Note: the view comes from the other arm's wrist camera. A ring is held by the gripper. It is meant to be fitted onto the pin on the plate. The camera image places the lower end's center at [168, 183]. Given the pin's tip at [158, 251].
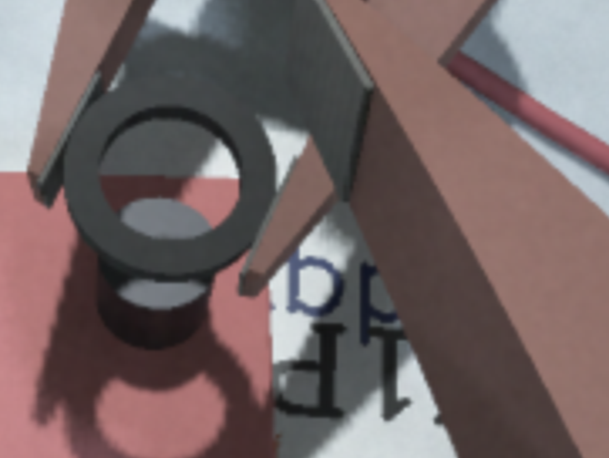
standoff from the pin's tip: 28.7 mm
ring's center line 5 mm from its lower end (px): [171, 171]
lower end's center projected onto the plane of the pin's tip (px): [158, 258]
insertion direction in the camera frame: [0.05, 0.53, 0.85]
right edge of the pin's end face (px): [219, 259]

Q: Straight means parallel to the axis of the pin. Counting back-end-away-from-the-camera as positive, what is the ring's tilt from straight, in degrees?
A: -7 degrees
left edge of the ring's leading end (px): [64, 168]
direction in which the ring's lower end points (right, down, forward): [0.04, 0.41, 0.91]
